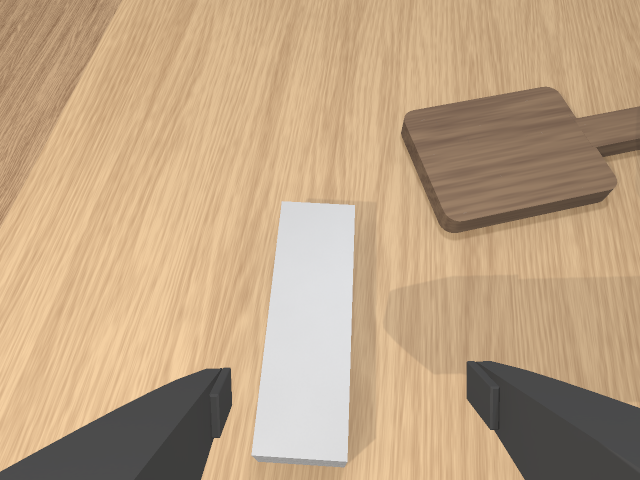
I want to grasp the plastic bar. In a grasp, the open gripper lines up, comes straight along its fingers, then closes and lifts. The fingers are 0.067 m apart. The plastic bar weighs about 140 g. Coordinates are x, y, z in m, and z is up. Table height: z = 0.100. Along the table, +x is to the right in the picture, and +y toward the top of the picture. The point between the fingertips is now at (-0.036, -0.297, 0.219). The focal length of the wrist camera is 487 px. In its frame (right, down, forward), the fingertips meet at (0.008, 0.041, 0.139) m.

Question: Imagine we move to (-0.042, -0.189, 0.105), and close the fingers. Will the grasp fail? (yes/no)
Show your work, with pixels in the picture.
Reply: Open fingertips: (267, 246) and (379, 243)
Their height above the table: 0.005 m
Way in: clear.
The fingers overlap it by 0.032 m from their tips.
Width at the pads: 0.044 m
Once gripped, the pads press on it about 5° from head-on.
Weight: about 140 g
Center of mass: (310, 323)
The pads can hold that.
Answer: no

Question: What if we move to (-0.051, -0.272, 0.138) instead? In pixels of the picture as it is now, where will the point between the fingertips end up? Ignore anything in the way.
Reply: (305, 370)
